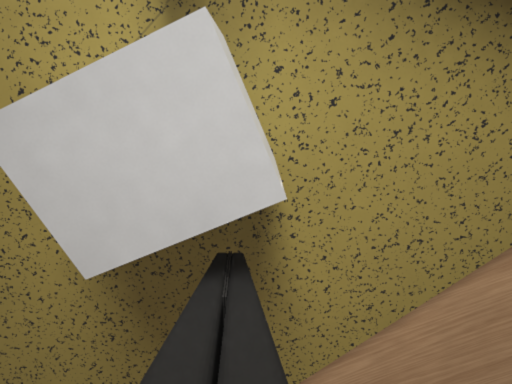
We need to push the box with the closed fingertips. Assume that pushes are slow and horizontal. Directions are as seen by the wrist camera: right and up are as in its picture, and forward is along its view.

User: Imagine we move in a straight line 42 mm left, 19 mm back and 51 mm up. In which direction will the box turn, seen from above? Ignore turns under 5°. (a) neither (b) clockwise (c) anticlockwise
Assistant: b

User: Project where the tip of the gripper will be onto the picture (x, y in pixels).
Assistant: (123, 153)

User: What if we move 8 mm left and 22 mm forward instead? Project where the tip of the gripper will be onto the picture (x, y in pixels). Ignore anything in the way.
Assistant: (219, 257)

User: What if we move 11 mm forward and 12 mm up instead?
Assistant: (232, 236)

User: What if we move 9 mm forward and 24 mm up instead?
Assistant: (232, 213)

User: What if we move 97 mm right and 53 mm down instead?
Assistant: (438, 380)

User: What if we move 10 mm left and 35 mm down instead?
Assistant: (208, 342)

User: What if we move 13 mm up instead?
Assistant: (230, 238)
